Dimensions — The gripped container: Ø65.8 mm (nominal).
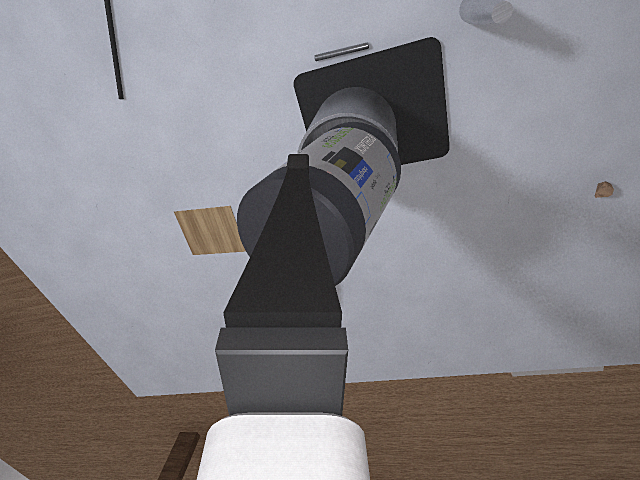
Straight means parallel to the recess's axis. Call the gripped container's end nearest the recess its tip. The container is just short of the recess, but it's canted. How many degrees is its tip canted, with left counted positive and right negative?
-14°

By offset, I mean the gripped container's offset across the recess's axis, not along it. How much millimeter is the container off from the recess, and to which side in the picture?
7.3 mm to the right

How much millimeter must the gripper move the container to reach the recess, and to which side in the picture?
7.3 mm to the left

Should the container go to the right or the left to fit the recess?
It should go to the left.

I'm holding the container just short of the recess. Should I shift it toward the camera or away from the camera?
I should shift it away from the camera.

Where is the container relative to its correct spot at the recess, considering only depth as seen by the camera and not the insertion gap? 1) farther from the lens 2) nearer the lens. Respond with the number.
2

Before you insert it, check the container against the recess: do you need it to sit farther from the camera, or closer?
Farther
